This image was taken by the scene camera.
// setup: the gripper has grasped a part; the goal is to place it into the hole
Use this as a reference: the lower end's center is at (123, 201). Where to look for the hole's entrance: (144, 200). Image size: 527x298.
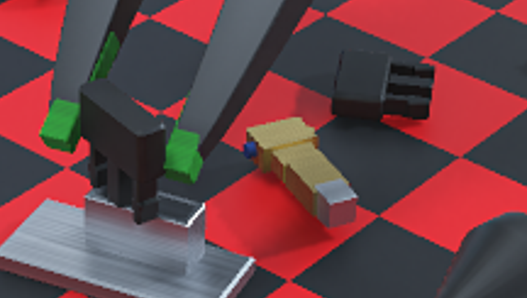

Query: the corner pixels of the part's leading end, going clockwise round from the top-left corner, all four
(89, 184), (109, 177), (158, 217), (138, 225)
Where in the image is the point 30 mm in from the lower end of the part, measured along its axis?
(121, 115)
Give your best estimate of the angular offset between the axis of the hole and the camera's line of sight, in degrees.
56 degrees
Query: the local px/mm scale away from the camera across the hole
1.9
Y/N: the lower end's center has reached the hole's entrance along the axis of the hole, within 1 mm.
Yes
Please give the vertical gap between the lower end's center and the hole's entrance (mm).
0.2 mm
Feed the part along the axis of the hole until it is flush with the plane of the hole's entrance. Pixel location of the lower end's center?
(123, 201)
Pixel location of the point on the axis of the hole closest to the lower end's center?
(144, 199)
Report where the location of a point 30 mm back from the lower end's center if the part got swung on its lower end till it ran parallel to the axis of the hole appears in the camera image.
(122, 116)
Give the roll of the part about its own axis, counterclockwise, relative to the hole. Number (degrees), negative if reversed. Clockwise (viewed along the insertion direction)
-29
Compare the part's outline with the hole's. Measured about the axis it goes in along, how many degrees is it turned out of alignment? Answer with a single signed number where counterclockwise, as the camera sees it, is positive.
-29 degrees
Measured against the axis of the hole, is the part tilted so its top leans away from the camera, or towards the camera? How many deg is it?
0 degrees
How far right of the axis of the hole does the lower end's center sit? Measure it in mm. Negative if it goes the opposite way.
-6.4
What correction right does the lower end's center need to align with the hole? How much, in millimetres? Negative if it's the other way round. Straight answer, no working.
6.4
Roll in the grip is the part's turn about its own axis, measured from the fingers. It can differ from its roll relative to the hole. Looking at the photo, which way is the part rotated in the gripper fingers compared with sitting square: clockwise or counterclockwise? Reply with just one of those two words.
clockwise
